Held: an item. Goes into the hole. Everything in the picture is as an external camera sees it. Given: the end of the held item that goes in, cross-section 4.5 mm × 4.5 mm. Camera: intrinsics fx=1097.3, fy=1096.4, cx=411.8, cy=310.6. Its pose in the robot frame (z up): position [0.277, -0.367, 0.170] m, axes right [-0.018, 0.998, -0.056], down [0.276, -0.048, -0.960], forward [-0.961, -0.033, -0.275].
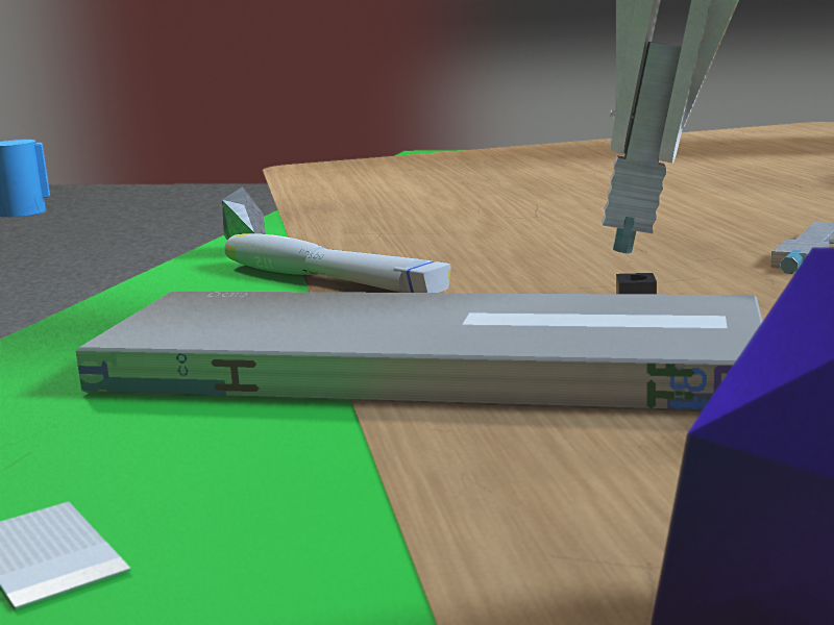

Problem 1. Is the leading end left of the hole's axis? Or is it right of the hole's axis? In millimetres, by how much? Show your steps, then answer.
Leading end at (621, 250), hole at (636, 277)
Gap along the axis ≈ 6.7 mm
Pushed straight in, it lands at (622, 278)
Its miss has a component of 14.0 px left
Scale that way ≈ 4.28 px/mm
Offset = 14.0 / 4.28 = 3.3 mm
So: 3.3 mm left

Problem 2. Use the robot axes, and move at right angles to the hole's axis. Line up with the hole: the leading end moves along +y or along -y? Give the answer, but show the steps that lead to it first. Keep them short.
Move right ≈ 3.3 mm, along [0.17, 0.99, 0.00]
Move farther from the camera ≈ 0.3 mm, along [-0.99, 0.17, 0.00]
y: 3.3 × 0.99 + 0.3 × 0.17 = 3.3 mm
So: +y

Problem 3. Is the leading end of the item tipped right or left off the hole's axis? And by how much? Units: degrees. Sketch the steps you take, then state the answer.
Leading end at (621, 250)
30 mm back along its center line: (648, 125)
If it were straight, that would be at (621, 123)
The difference has a component of 27.1 px right
At about 4.46 px/mm, that's 27.1 / 4.46 = 6.1 mm
Its tail end leans asin(6.1 / 30) = 12° that way, so its leading end points left
So: 12 degrees left

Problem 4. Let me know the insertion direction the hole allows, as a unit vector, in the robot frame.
[0.00, 0.00, -1.00]

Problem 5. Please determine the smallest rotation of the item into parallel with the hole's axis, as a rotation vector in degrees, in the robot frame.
[12, -2, 0]
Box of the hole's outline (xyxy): [624, 275, 647, 280]
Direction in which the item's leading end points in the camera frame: [-0.15, 0.94, 0.30]
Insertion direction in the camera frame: [0.06, 0.96, 0.27]
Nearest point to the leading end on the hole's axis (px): (636, 250)
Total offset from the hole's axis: 3.3 mm
